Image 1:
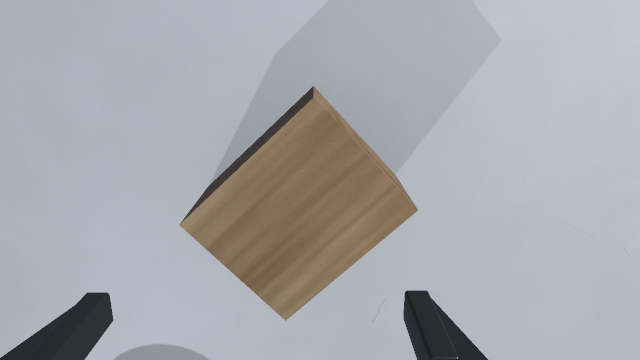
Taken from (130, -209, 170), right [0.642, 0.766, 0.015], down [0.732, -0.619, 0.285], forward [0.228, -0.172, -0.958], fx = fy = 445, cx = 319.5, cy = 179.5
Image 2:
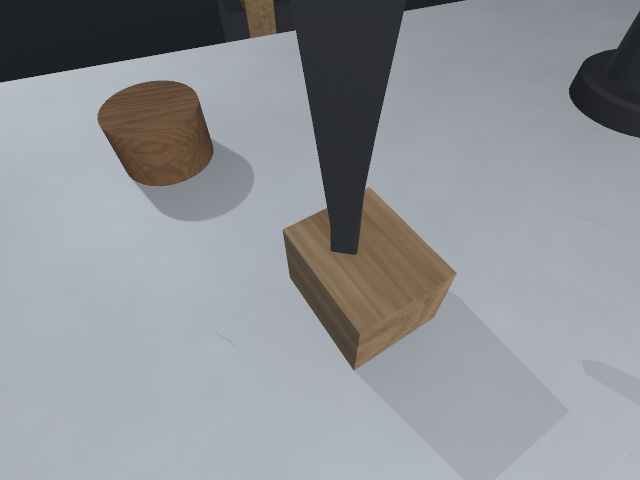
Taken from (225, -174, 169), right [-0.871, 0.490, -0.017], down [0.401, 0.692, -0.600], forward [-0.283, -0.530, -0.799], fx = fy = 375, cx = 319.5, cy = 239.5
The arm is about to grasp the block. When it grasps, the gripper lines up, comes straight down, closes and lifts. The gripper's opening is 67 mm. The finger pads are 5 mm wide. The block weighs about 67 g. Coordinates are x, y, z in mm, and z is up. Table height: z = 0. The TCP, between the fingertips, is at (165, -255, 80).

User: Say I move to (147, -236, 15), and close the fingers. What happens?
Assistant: It slips out as the fingers close.

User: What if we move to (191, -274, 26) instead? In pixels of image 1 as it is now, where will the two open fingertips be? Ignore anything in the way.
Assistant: (194, 299) and (377, 298)

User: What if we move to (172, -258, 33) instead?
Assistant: (183, 244) and (383, 243)

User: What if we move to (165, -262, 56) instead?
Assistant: (132, 272) and (368, 271)

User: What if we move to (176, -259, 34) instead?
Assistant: (189, 257) and (389, 256)

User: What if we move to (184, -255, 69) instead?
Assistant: (184, 329) and (437, 327)

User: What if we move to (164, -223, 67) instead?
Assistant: (225, 198) and (498, 197)
